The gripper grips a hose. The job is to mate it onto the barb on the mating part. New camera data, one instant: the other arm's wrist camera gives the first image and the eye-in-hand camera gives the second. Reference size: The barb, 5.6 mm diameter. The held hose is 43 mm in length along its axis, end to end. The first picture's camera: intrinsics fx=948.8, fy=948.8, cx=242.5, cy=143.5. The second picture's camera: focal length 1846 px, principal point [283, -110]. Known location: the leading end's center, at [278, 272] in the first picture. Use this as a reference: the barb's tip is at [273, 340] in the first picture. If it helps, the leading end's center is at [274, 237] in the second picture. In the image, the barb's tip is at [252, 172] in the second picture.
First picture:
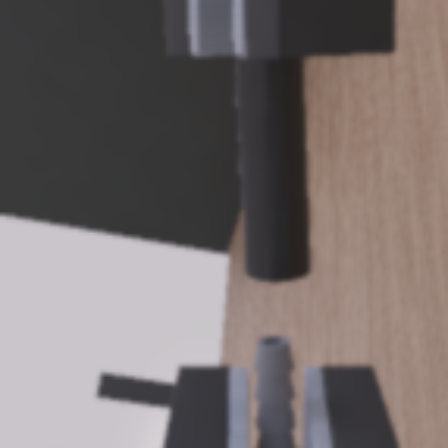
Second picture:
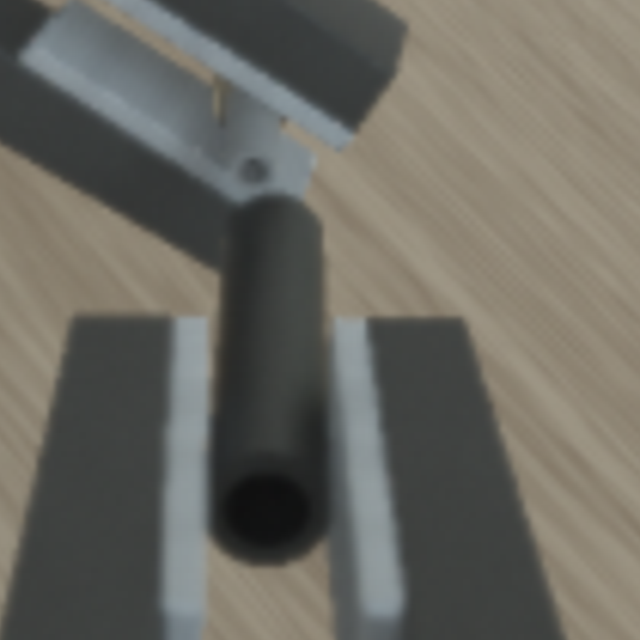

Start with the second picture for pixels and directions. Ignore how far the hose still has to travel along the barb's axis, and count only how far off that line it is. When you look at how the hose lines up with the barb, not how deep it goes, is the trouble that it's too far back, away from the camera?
Yes
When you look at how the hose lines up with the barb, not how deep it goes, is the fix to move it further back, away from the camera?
No
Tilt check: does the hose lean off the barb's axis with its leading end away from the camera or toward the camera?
Away
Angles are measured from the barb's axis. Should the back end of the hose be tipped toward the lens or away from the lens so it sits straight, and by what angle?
Away from the lens, 2°
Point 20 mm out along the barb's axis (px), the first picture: [269, 194]
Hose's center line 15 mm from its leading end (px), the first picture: [274, 164]
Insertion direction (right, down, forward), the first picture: [0.03, 0.99, 0.15]
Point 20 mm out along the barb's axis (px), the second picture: [252, 274]
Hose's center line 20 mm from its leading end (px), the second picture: [271, 346]
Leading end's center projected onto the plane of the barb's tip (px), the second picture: [273, 195]
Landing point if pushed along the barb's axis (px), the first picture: [280, 333]
